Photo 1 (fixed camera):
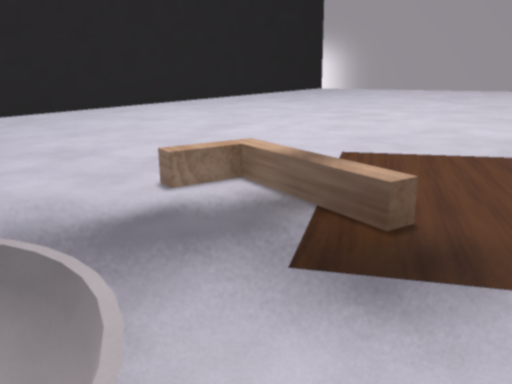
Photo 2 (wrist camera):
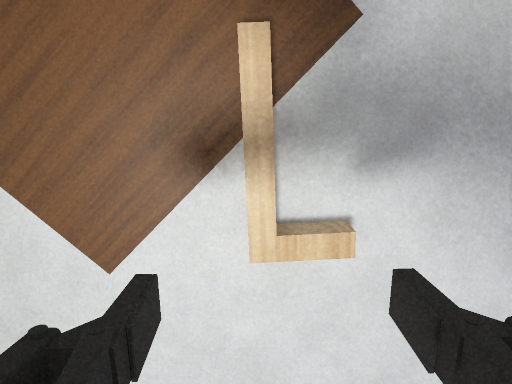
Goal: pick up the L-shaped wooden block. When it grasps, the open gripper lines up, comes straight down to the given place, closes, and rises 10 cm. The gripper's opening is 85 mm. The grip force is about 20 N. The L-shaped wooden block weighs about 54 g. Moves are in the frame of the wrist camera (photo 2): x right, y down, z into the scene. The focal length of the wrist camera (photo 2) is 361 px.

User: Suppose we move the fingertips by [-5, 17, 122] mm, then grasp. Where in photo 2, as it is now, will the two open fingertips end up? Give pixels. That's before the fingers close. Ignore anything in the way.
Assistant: [198, 270] and [319, 268]

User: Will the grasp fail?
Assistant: Yes

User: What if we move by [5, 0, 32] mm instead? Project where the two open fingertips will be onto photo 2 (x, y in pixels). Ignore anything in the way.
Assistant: [190, 276] and [375, 272]
